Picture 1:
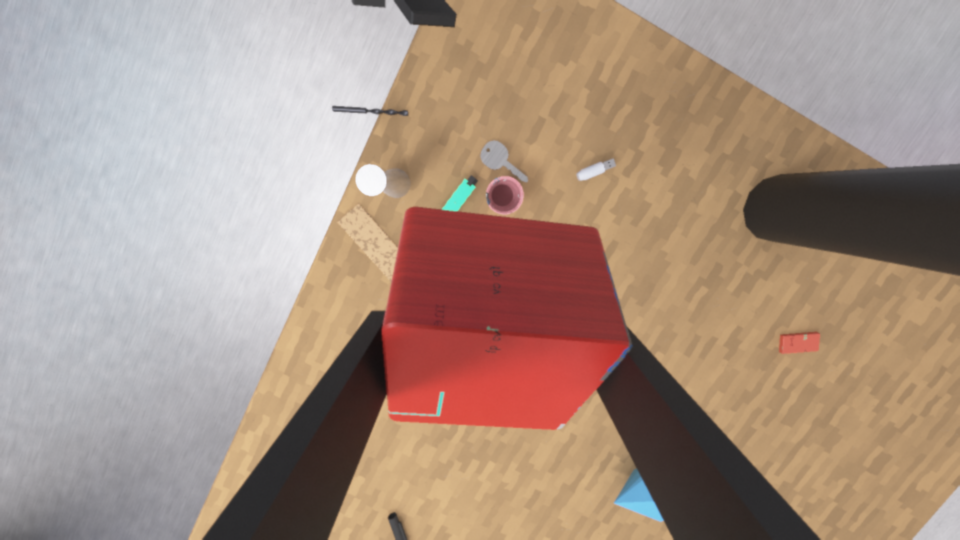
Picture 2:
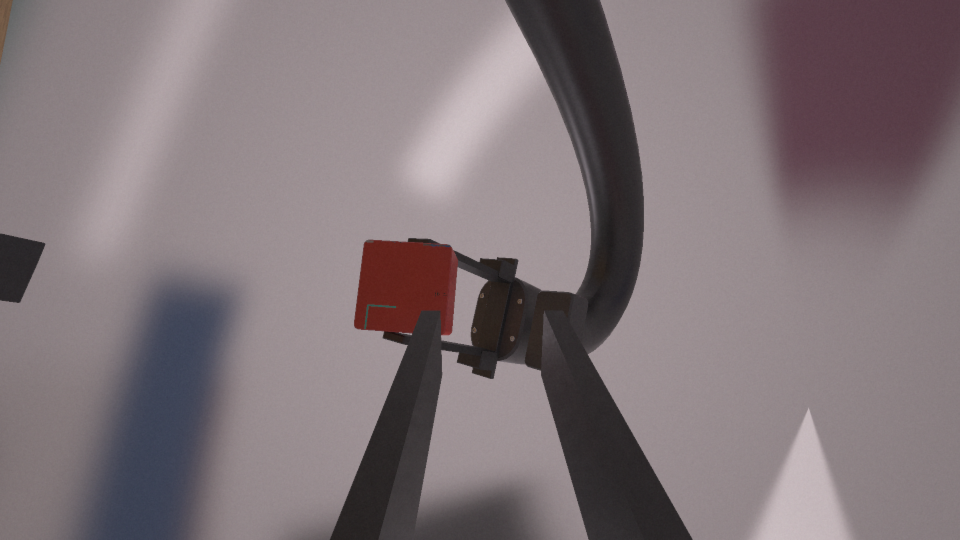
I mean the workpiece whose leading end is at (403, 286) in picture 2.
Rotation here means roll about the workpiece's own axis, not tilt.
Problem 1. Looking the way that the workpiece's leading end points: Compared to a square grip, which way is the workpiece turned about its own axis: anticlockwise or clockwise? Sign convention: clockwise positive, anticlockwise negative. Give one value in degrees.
8.5
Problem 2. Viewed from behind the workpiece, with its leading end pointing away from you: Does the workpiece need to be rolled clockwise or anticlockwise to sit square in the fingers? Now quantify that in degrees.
Anticlockwise, 8.5°
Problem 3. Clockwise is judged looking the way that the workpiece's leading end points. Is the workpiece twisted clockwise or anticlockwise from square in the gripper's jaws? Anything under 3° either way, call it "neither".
Clockwise
